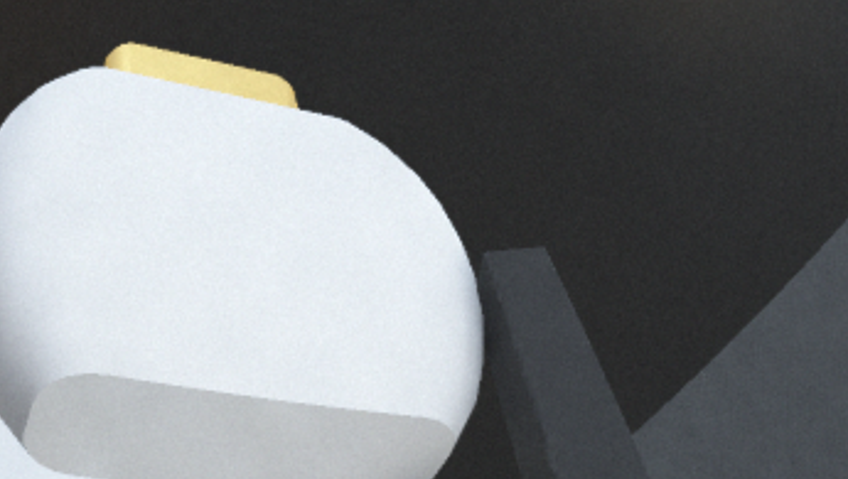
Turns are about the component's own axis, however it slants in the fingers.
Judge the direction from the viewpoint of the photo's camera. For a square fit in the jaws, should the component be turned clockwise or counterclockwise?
Counterclockwise
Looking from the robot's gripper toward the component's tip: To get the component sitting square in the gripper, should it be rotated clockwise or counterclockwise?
Counterclockwise
